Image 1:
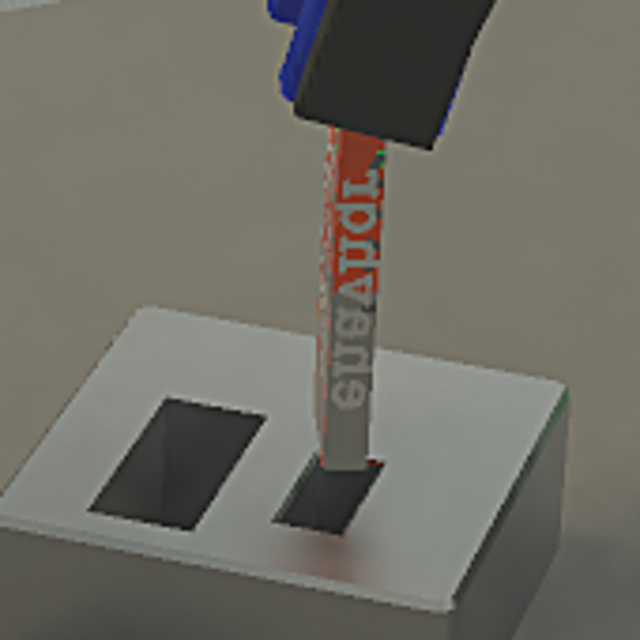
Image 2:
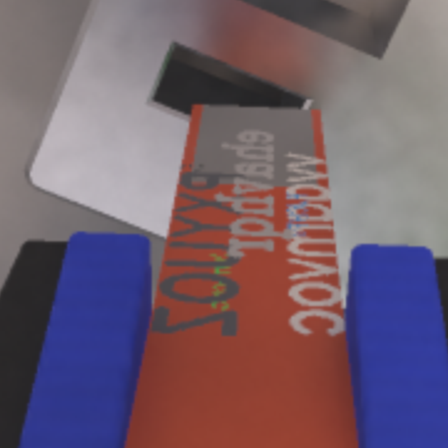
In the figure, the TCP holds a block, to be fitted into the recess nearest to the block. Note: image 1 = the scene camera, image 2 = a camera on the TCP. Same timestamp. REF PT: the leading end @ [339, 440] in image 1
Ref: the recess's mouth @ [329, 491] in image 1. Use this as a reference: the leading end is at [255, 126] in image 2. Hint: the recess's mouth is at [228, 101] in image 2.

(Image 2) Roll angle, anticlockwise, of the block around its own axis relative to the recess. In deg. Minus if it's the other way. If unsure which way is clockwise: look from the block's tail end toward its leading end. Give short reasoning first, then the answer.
Across its leading end, its midline runs from [197, 124] to [314, 129]
Matched to the recess, that would run from [201, 104] to [309, 148]
So it's rolled about 21° anticlockwise
So: 21
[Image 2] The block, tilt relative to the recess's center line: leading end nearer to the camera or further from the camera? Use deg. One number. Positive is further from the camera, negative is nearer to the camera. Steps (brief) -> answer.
If it were straight, the block would be seen about 20° from end-on
It's seen about 20° from end-on
Its tail end leans 20 - 20 = 0°
So: 0
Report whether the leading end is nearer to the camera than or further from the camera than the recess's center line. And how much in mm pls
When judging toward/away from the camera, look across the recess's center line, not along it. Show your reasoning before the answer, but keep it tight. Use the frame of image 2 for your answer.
Image 2: leading end at [255, 126], recess at [228, 101]
Image 1: leading end at [339, 440], recess at [329, 491]
Let g be the gap along the axis, d the offset away from image 2's camera, and s the offset to the right in image 2
s ≈ 3.8 mm
In image 2 it looks 2.8 mm out along the axis: 0.33 g + 0.94 d - 0.03 s = 2.8
In image 1 it looks 6.8 mm out along the axis: 0.86 g + 0.03 d + 0.5 s = 6.8
Solving: g = 5.7 mm, d = 1.1 mm
So: Further, 1.1 mm
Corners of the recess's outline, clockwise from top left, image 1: [319, 452], [381, 463], [339, 533], [277, 520]
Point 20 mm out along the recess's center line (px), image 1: [337, 357]
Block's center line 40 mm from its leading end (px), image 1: [355, 165]
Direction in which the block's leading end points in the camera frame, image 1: [-0.05, 0.89, 0.45]
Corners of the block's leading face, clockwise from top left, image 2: [197, 107], [315, 112], [313, 146], [196, 141]
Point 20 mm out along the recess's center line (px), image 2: [222, 156]
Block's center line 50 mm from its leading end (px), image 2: [247, 319]
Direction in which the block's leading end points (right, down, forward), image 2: [0.02, -0.28, 0.96]
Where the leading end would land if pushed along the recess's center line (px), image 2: [256, 112]
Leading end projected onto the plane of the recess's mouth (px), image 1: [337, 477]
